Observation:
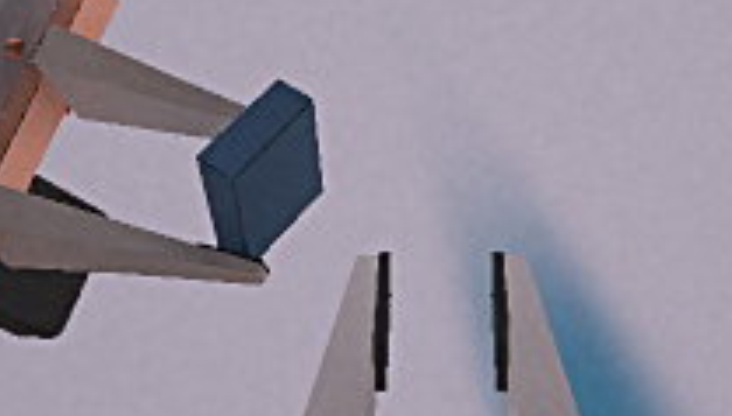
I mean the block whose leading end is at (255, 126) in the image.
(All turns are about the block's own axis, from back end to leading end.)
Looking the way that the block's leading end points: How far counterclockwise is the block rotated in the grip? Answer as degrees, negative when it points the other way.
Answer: +18
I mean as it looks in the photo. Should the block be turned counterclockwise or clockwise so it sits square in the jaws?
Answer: Counterclockwise
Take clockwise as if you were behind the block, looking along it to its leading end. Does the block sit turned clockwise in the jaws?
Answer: No
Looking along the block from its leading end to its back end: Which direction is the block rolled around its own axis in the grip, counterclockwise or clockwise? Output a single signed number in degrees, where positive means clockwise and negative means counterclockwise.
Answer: +18
